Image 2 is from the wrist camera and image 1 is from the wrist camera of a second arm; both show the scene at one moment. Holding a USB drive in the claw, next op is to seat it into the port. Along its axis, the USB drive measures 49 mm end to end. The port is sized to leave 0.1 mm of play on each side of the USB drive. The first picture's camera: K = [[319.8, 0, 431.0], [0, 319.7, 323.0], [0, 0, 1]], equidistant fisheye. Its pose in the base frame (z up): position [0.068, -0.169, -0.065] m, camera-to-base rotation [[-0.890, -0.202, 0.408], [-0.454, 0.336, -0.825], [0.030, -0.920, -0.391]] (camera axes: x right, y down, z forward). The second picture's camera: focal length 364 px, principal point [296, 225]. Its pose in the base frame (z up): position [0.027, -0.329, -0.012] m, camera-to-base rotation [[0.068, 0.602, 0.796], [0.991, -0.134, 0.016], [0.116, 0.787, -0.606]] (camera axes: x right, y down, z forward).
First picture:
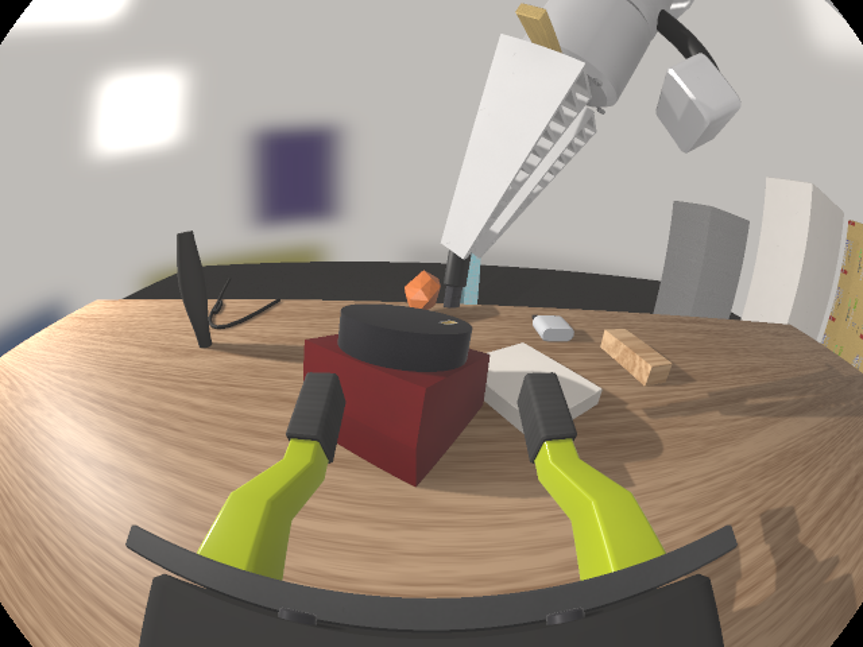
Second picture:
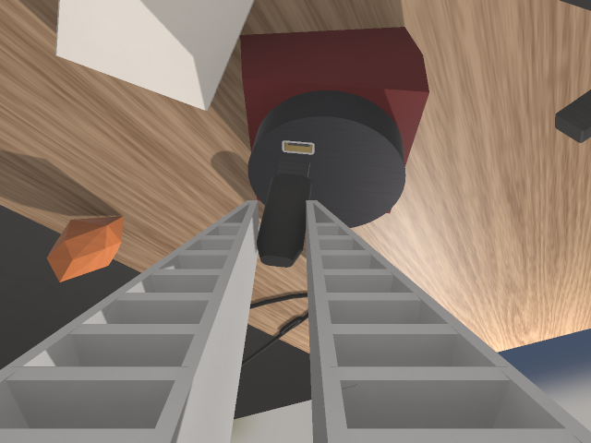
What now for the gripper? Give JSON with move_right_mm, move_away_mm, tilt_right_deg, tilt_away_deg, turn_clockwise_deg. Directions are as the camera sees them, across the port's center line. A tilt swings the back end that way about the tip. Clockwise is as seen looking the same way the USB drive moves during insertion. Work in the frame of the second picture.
{"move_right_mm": 0.1, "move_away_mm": 0.0, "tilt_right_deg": 0, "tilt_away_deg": 0, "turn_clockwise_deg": 0}
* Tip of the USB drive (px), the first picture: [451, 307]
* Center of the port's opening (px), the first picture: [448, 322]
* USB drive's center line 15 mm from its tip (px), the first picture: [455, 280]
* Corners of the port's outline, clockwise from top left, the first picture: [439, 322], [449, 320], [457, 322], [447, 324]
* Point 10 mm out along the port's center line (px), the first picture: [451, 305]
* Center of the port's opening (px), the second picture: [298, 147]
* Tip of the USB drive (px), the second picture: [295, 161]
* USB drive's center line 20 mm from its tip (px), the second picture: [288, 196]
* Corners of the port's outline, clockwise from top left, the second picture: [284, 142], [312, 144], [312, 153], [284, 150]
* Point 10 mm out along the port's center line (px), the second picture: [295, 163]
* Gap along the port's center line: 0.0088 m
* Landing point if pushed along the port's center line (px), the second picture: [298, 147]
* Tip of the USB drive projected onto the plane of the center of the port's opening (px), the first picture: [448, 322]
